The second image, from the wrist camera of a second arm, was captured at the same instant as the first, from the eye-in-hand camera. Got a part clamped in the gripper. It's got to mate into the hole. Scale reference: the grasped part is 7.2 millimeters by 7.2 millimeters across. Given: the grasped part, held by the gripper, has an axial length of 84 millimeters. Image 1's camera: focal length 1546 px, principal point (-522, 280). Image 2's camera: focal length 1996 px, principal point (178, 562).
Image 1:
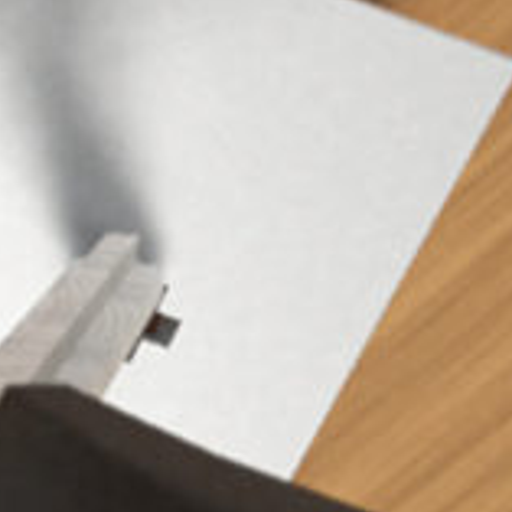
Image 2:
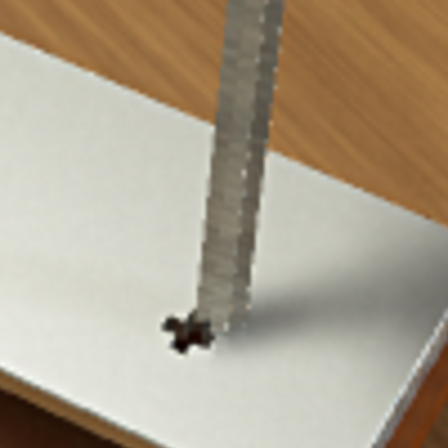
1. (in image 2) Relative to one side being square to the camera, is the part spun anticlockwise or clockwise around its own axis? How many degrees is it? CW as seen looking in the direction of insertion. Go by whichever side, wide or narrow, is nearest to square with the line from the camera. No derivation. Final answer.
3 deg clockwise
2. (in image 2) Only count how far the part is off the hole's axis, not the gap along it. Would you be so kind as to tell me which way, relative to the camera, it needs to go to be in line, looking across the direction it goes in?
Toward the camera
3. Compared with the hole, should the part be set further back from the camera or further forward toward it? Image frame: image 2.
Further forward
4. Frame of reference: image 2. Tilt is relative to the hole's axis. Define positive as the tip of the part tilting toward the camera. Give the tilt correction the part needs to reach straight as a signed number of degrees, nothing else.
-22
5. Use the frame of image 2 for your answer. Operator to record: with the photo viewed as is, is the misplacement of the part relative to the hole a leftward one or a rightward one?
Rightward
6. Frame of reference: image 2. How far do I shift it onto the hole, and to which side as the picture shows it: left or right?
4.4 mm to the left
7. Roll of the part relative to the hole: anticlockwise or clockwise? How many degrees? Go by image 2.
20 deg anticlockwise
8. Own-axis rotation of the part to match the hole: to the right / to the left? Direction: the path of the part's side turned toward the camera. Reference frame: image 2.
Left
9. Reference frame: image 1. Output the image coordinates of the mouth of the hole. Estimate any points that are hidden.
(134, 319)
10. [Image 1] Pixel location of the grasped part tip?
(119, 274)
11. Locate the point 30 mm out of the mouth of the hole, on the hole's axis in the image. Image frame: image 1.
(254, 431)
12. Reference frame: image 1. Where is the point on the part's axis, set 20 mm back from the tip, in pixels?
(81, 327)
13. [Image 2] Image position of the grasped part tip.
(220, 319)
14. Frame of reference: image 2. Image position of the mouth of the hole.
(188, 332)
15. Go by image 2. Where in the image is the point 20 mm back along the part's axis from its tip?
(234, 194)
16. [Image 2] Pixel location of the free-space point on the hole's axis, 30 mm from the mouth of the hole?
(196, 196)
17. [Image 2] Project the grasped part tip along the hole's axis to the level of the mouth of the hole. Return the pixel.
(220, 325)
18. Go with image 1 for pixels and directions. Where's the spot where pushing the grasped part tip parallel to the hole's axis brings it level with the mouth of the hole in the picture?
(115, 271)
